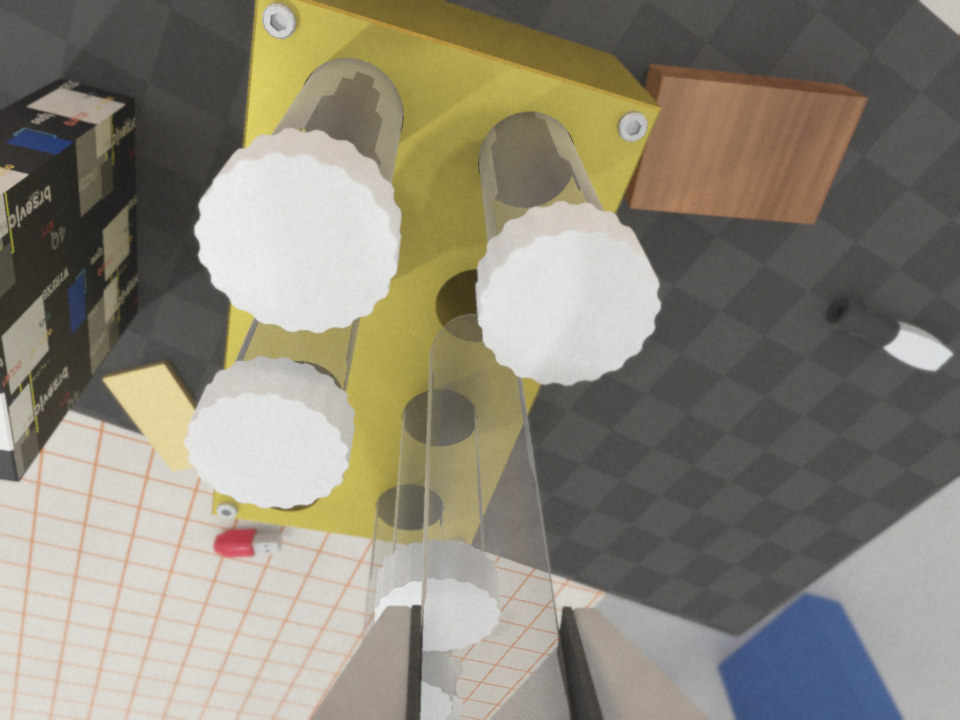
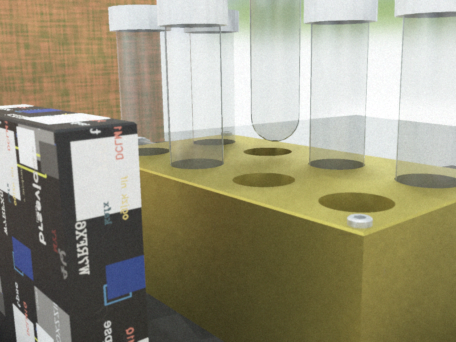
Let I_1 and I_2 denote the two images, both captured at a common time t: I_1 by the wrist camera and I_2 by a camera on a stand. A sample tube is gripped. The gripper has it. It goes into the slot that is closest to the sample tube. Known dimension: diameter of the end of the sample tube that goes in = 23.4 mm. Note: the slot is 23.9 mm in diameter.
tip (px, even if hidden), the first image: [472, 334]
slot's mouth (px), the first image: [477, 306]
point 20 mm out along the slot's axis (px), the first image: [480, 347]
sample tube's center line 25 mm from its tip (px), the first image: [475, 390]
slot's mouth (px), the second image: [267, 151]
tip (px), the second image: [275, 140]
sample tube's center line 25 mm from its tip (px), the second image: [275, 88]
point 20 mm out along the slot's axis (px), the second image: [267, 110]
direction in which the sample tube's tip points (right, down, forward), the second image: [0.02, 0.98, 0.20]
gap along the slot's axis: 5.9 mm
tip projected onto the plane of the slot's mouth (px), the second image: [275, 153]
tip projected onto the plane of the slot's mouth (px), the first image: [471, 322]

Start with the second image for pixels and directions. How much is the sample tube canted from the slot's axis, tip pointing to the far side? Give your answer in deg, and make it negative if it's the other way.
0

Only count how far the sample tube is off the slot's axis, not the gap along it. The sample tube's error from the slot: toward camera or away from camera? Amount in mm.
Toward camera, 4.1 mm.

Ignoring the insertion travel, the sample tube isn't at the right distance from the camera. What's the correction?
Move it farther from the camera.

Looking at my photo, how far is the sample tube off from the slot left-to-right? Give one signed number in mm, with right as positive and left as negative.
+3.6 mm

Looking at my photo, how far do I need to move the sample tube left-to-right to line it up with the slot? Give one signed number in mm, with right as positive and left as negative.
-3.6 mm

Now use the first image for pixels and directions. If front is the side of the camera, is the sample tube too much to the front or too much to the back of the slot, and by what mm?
Too much to the back, 5.1 mm.

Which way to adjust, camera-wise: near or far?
Near.
